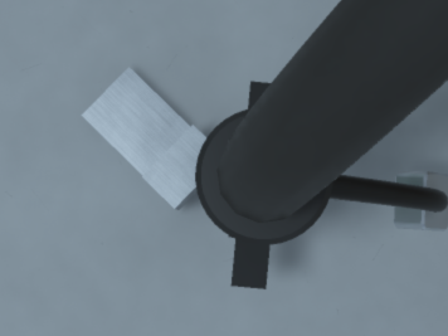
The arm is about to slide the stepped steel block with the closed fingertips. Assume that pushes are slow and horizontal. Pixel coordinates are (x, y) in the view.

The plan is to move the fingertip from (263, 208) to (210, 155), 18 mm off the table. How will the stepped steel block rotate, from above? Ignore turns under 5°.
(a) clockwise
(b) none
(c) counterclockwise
c
